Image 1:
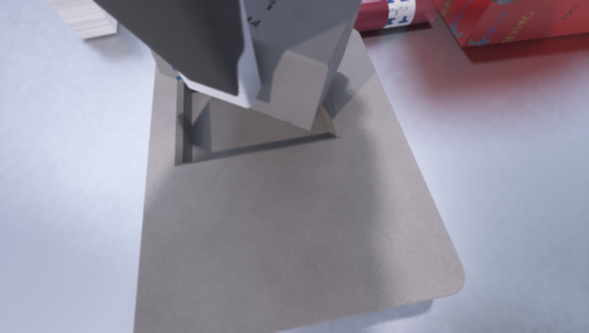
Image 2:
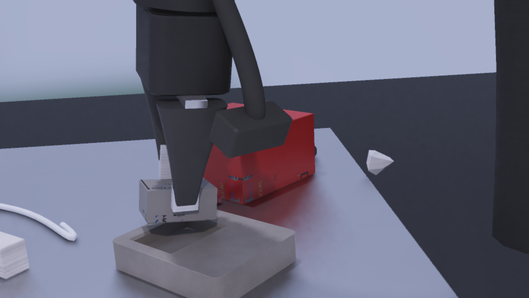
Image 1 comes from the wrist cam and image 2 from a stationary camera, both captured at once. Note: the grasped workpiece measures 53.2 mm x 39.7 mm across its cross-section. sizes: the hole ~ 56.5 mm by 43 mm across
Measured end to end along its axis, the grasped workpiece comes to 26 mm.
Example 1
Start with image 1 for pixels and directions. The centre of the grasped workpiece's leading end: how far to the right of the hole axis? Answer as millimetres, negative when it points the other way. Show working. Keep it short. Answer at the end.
Leading end at (259, 65), hole at (253, 100)
Gap along the axis ≈ 11.2 mm
Pushed straight in, it lands at (263, 87)
Its miss has a component of 12.5 px to the right
Scale that way ≈ 2.52 px/mm
Offset = 12.5 / 2.52 = 5.0 mm
Answer: 5.0
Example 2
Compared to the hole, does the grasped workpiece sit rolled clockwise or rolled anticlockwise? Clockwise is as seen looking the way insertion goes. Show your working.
Across its leading end, its midline runs from (195, 42) to (326, 90)
Matched to the hole, that would run from (183, 67) to (327, 64)
So it's rolled about 31° clockwise
Answer: clockwise
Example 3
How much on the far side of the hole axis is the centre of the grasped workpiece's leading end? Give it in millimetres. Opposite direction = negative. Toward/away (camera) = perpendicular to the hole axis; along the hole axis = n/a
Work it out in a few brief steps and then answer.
Image 1: leading end at (259, 65), hole at (253, 100)
Image 2: leading end at (176, 215), hole at (178, 232)
Let g be the gap along the axis, d the offset away from image 1's camera, and s the offset to the right in image 1
s ≈ 5.0 mm
In image 1 it looks 11.3 mm out along the axis: 0.67 g + 0.75 d - 0.03 s = 11.3
In image 2 it looks 13.2 mm out along the axis: 0.92 g + 0.28 d + 0.28 s = 13.2
Solving: g = 11.2 mm, d = 5.2 mm
Answer: 5.2
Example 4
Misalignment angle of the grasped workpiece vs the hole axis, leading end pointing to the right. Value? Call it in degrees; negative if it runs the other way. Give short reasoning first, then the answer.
Leading end at (259, 65)
20 mm back along its center line: (259, 10)
If it were straight, that would be at (248, 11)
The difference has a component of 10.8 px to the right
At about 3.41 px/mm, that's 10.8 / 3.41 = 3.2 mm
Its tail end leans asin(3.2 / 20) = 9° that way, so its leading end points to the left
Answer: -9
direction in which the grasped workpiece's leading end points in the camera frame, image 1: [-0.12, 0.47, 0.87]
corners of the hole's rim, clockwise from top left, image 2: (132, 238), (185, 214), (223, 225), (171, 252)
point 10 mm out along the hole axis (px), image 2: (177, 220)
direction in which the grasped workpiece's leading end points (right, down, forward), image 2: [-0.04, 0.99, 0.14]
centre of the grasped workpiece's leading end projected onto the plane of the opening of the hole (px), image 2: (178, 228)
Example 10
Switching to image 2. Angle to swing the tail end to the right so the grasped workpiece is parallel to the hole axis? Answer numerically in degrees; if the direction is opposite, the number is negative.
-6
